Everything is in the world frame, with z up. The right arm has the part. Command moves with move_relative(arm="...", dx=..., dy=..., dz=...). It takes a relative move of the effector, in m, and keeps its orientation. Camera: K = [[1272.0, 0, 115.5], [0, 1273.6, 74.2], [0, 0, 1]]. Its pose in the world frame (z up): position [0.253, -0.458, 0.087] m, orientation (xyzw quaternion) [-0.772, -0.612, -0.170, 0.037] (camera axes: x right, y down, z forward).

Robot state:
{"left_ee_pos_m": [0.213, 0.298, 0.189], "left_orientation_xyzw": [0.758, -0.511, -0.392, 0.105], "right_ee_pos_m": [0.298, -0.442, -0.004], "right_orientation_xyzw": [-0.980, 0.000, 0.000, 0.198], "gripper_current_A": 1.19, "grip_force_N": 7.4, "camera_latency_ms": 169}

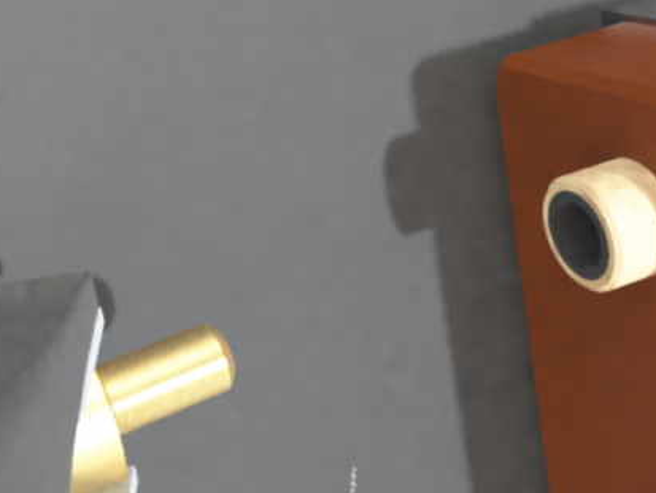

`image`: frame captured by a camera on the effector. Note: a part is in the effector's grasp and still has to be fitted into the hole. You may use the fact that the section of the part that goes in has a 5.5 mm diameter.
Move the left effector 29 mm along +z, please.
move_relative(arm="left", dx=0.000, dy=0.000, dz=0.029)

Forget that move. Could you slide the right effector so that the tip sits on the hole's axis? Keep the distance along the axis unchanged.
move_relative(arm="right", dx=-0.002, dy=0.000, dz=0.004)
